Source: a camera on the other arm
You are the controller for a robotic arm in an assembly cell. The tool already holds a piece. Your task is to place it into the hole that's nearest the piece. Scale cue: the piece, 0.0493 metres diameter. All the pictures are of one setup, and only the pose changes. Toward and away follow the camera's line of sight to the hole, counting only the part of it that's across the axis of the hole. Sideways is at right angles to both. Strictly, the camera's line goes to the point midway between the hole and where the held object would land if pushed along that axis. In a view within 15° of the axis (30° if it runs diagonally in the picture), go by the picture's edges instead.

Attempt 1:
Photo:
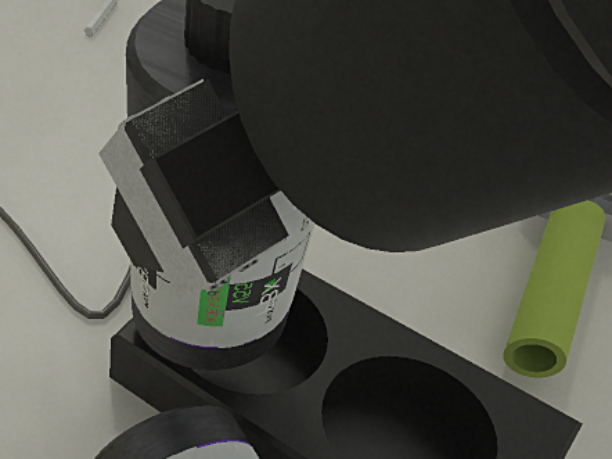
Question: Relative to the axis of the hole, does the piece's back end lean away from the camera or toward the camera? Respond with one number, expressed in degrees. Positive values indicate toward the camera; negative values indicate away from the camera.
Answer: 3
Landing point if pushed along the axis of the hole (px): (204, 325)

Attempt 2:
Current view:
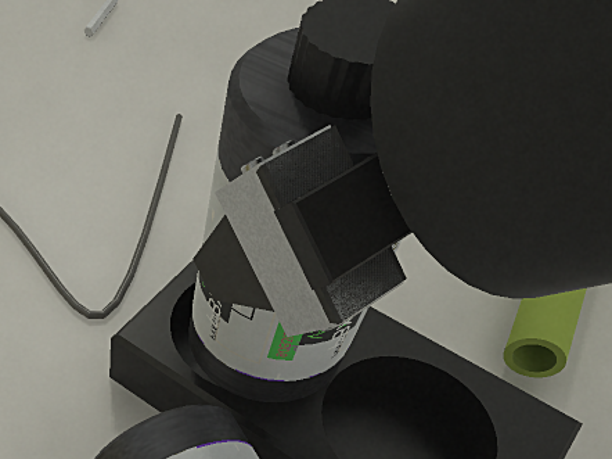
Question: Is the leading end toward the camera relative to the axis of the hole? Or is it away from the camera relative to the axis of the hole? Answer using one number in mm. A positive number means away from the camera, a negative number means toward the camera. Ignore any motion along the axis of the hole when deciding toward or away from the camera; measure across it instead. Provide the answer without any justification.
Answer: -4.1
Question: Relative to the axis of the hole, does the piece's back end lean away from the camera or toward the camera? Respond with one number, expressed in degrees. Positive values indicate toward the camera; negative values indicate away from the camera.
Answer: 1
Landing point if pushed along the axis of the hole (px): (263, 342)

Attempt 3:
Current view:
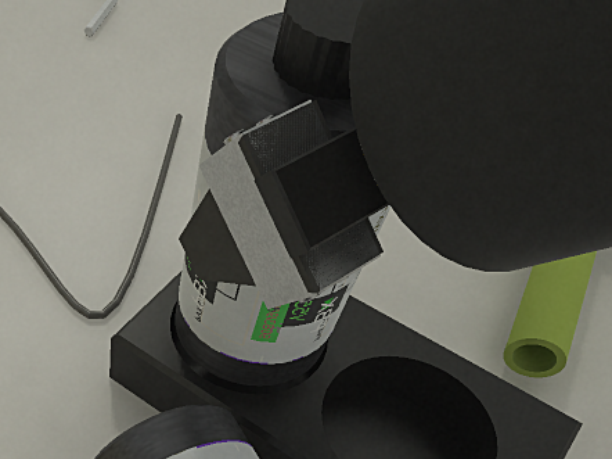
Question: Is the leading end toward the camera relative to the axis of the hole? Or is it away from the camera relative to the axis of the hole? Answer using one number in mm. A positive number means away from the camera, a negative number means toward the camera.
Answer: 0.0
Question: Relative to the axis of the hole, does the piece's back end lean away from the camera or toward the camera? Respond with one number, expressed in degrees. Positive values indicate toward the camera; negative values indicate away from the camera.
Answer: 0
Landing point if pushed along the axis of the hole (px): (248, 328)

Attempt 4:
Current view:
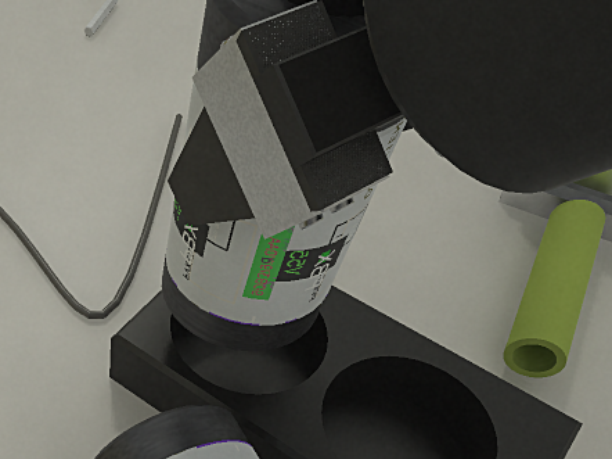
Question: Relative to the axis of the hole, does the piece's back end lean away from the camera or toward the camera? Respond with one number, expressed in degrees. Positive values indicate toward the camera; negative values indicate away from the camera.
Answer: -2
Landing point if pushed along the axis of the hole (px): (230, 324)

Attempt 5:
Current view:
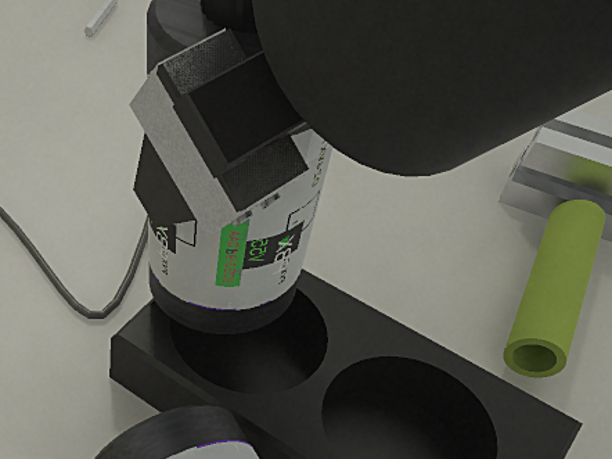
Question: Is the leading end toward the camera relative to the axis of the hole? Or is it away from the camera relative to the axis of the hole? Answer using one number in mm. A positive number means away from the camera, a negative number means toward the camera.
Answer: 13.6
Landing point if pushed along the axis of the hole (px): (219, 290)

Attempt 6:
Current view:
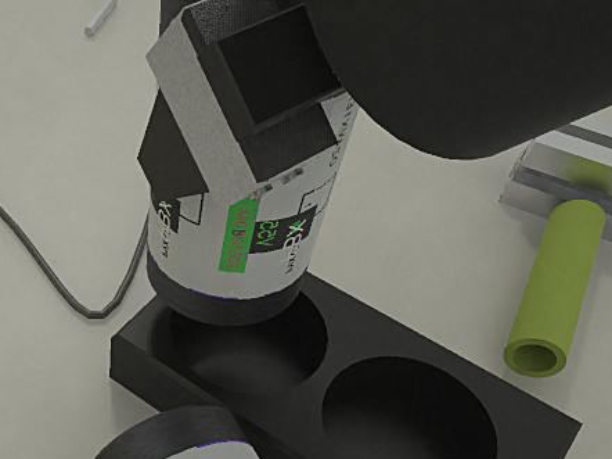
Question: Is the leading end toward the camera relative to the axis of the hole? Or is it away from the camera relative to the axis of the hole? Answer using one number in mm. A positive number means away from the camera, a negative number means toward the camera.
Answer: 6.8
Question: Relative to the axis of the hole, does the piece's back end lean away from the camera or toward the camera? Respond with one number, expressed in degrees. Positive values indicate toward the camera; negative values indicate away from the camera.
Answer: -1
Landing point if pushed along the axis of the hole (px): (215, 304)

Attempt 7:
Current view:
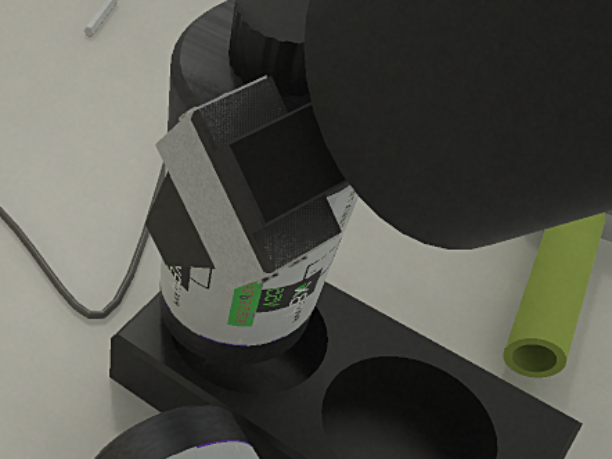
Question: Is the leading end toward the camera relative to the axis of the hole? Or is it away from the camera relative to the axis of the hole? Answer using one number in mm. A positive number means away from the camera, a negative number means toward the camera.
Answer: 5.0
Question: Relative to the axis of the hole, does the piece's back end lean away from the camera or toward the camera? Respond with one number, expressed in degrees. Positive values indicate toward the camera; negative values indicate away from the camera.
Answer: 7
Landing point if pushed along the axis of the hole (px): (231, 312)

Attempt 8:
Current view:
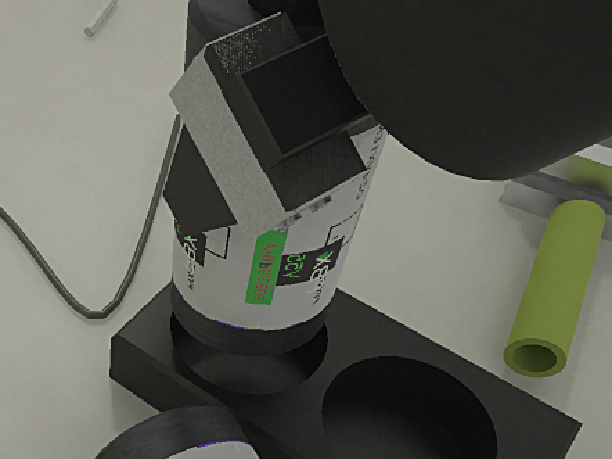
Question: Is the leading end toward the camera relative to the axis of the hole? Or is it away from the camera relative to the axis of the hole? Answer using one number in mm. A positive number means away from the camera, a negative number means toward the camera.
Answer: 1.1
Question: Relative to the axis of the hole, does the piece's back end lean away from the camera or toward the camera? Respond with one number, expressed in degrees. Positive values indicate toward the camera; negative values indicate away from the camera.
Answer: -2
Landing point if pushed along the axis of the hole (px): (240, 324)
